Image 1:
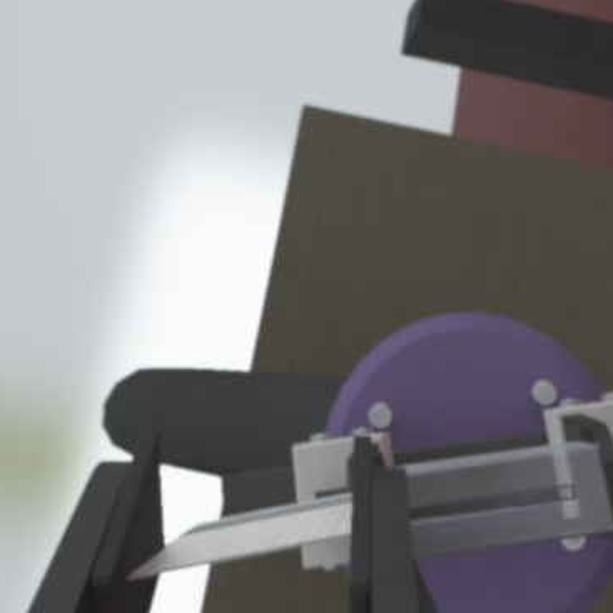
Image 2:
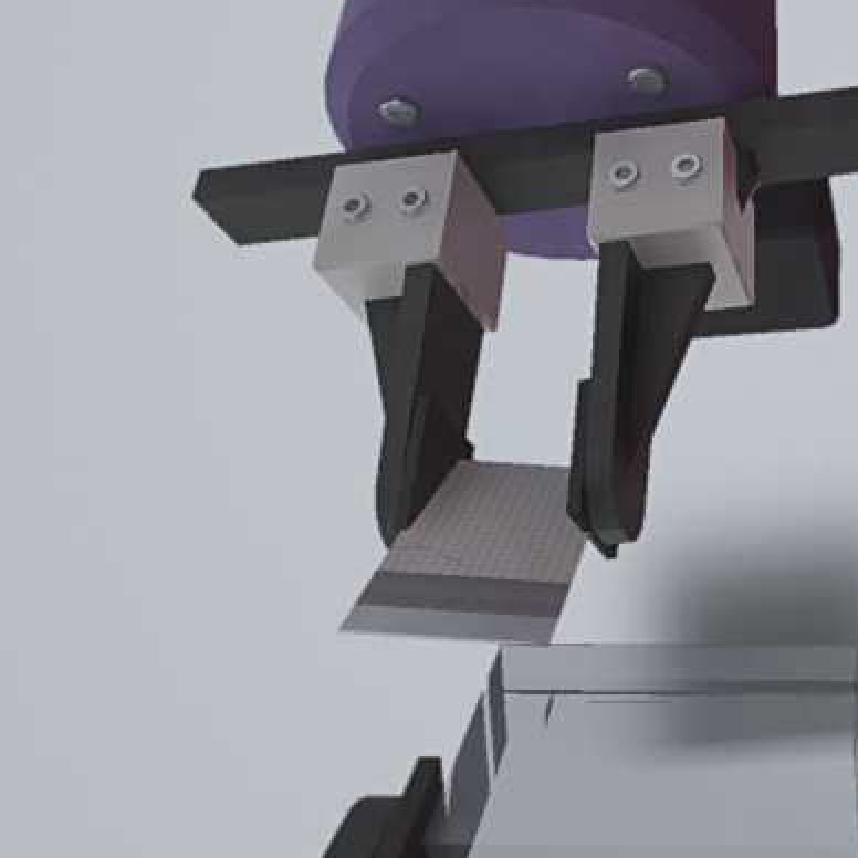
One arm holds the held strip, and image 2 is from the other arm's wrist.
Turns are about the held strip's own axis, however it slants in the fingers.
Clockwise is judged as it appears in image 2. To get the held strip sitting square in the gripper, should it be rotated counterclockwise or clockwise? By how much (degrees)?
Counterclockwise, 12°
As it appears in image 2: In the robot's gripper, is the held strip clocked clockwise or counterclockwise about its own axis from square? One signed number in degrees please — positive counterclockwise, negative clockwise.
-12
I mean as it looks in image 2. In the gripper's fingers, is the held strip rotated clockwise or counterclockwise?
Clockwise
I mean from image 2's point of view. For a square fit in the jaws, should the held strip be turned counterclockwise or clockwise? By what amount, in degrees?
Counterclockwise, 12°
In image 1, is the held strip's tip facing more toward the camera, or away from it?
Away
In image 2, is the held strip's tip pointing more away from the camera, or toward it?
Toward
